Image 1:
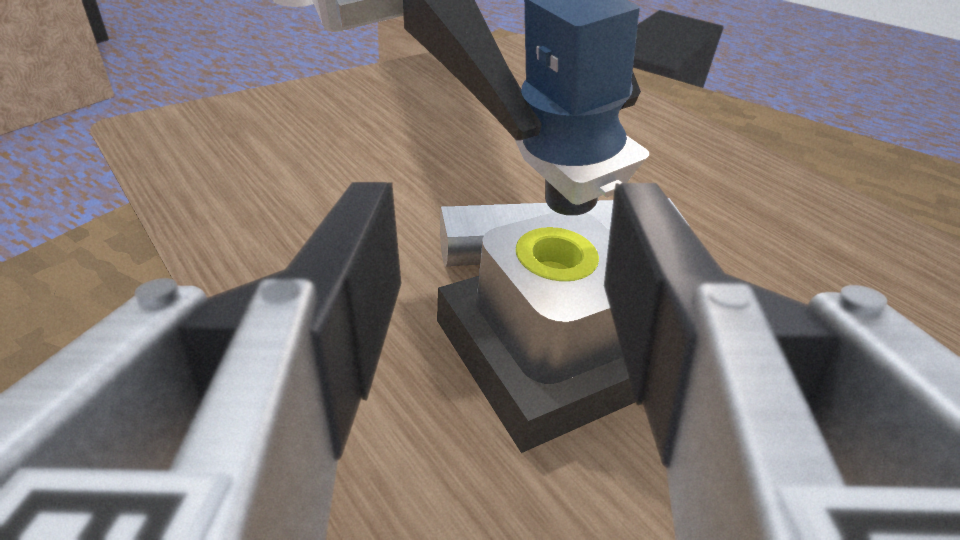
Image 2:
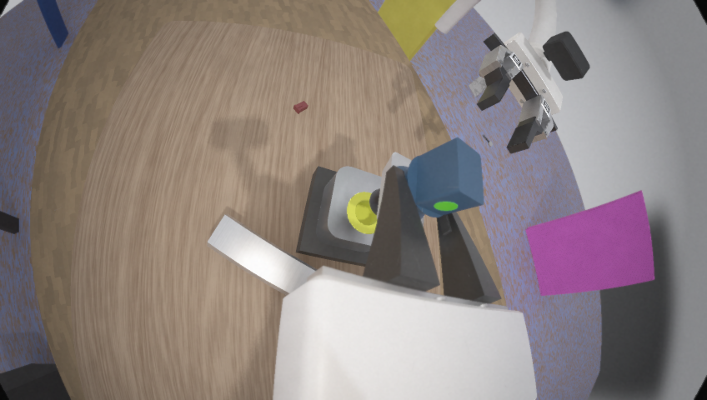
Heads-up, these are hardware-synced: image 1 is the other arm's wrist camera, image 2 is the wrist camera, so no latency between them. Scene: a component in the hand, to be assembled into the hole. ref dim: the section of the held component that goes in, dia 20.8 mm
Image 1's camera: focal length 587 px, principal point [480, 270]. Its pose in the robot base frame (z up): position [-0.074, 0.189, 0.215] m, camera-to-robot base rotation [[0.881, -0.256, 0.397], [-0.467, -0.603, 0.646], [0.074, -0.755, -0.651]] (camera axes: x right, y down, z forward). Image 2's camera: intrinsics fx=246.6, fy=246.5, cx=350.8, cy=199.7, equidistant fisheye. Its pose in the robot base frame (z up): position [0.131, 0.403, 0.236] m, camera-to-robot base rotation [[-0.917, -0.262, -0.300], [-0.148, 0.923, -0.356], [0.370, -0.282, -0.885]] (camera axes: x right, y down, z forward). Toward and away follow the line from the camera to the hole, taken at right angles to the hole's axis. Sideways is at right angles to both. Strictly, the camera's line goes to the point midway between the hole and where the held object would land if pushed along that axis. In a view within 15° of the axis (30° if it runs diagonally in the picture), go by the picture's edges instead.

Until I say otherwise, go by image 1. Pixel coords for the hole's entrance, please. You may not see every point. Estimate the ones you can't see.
[557, 251]

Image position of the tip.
[571, 199]

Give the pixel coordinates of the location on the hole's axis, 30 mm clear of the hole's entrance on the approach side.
[569, 192]

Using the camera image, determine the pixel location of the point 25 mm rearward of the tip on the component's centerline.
[573, 145]

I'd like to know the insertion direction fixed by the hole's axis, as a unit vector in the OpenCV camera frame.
[-0.07, 0.76, 0.65]

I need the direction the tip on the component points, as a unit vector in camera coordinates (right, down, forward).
[0.07, 0.71, 0.70]

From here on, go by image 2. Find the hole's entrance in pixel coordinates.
[367, 212]

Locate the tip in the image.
[380, 203]

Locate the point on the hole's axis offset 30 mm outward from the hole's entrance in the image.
[385, 202]

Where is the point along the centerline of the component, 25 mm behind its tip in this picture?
[404, 195]

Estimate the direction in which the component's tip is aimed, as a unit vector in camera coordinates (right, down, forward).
[-0.51, 0.22, 0.83]

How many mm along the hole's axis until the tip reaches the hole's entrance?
25.7 mm

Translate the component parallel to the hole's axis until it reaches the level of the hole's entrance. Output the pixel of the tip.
[365, 212]

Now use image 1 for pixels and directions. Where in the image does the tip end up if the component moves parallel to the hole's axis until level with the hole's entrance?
[560, 250]

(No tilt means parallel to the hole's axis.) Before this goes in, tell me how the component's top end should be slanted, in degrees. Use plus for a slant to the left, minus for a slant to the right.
-7°

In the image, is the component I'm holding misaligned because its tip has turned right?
Yes

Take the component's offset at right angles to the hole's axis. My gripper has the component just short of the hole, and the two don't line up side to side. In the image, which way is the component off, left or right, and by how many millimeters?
Right, 1.2 mm
